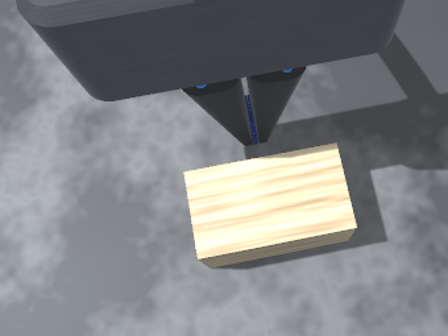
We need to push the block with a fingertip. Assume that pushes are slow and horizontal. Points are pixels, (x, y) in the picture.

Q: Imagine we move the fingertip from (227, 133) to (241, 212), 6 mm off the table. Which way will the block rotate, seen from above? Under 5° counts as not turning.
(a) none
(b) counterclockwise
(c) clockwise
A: b
